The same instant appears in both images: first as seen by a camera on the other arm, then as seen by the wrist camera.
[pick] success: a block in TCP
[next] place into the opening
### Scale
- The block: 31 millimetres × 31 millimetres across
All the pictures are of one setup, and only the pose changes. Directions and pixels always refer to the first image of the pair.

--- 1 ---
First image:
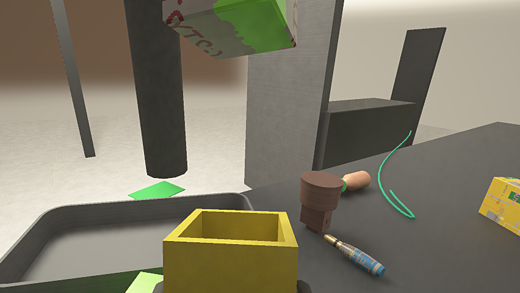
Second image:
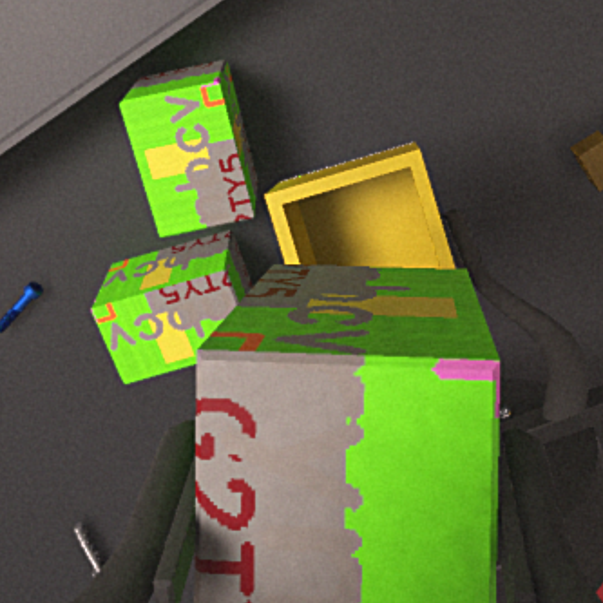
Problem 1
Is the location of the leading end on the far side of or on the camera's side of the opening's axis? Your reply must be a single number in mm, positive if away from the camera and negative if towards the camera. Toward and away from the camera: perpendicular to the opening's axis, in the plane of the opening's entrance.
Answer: -6
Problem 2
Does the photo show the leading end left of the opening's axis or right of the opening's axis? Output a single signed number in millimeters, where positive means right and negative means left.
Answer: -1
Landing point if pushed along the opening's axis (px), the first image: (234, 229)
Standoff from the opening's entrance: 61 mm

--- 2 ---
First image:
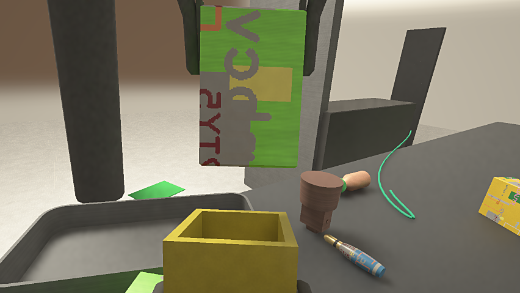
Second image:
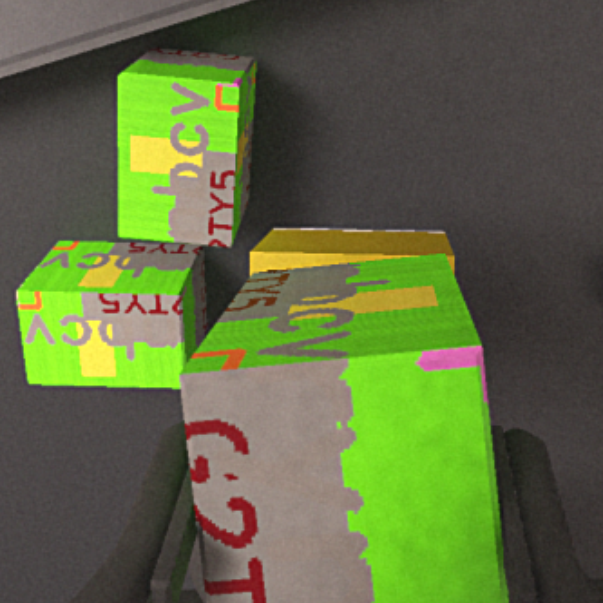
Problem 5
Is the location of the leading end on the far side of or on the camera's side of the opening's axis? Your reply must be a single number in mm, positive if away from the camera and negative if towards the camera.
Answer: 7
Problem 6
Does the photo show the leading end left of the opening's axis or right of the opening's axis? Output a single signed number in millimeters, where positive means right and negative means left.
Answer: 3
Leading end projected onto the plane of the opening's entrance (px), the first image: (244, 218)
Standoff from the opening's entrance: 21 mm

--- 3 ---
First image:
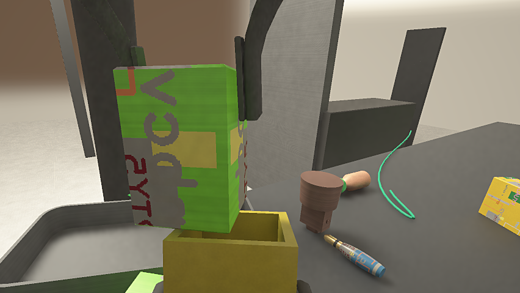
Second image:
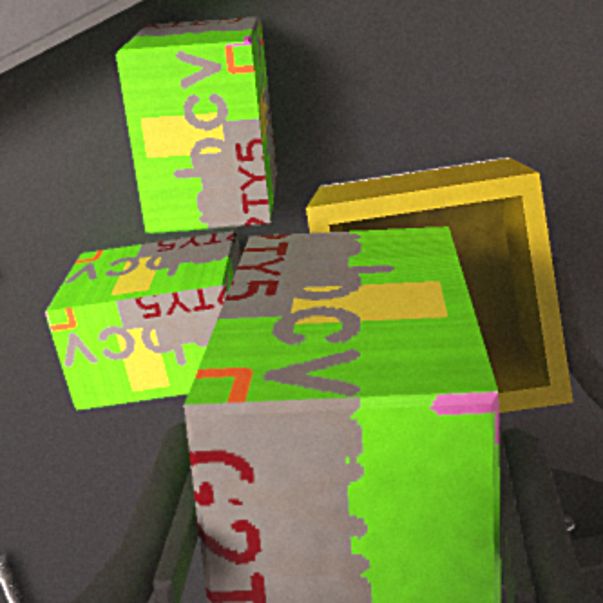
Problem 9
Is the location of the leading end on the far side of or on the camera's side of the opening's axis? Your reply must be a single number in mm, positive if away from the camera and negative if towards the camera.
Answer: 3
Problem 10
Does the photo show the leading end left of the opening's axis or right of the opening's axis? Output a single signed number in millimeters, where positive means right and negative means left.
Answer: -14
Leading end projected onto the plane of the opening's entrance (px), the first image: (197, 221)
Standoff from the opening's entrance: 4 mm

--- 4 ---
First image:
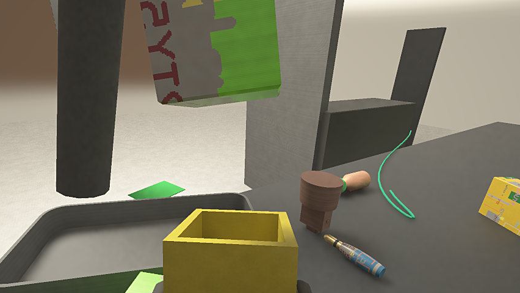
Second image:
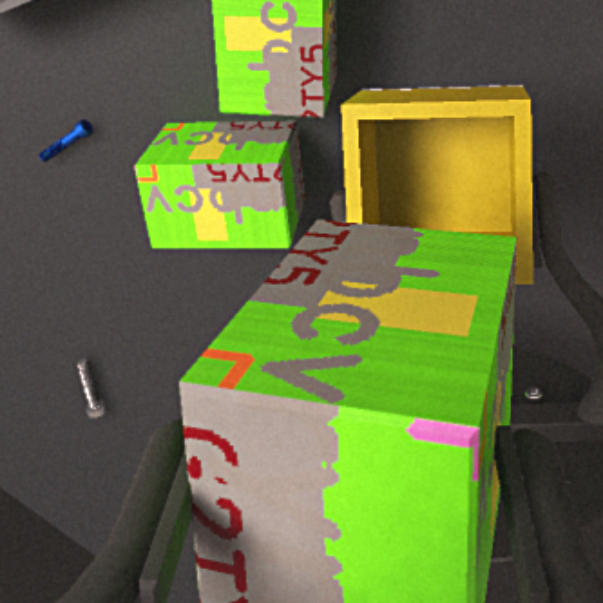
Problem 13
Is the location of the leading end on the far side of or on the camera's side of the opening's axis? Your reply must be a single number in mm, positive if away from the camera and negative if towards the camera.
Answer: -10
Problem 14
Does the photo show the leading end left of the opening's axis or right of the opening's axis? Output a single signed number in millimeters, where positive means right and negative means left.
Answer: -3
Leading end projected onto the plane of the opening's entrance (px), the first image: (227, 232)
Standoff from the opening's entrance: 41 mm

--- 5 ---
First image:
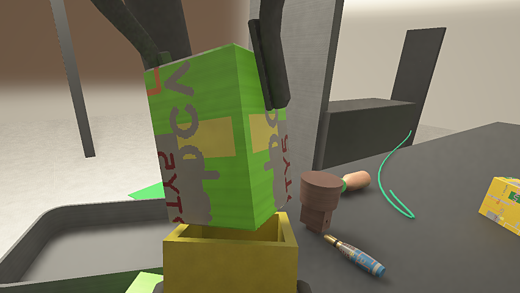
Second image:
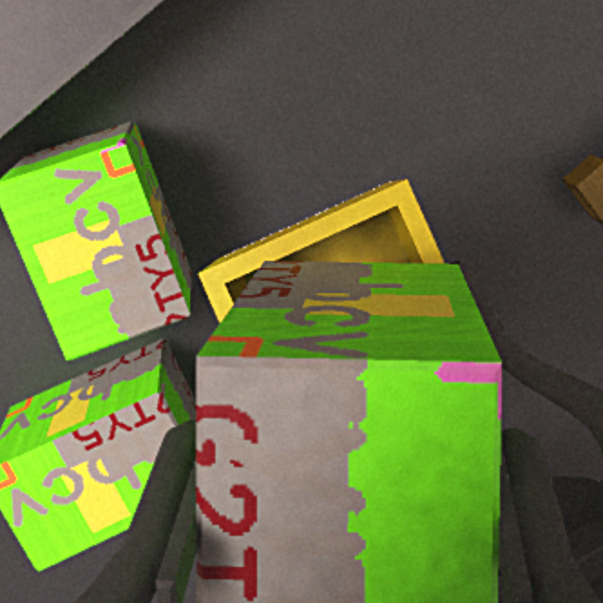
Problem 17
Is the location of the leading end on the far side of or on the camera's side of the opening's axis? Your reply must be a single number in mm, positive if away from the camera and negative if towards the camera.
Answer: -3
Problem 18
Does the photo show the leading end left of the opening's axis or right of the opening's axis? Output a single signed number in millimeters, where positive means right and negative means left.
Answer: 0
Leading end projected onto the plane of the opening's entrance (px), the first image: (234, 226)
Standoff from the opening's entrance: 6 mm
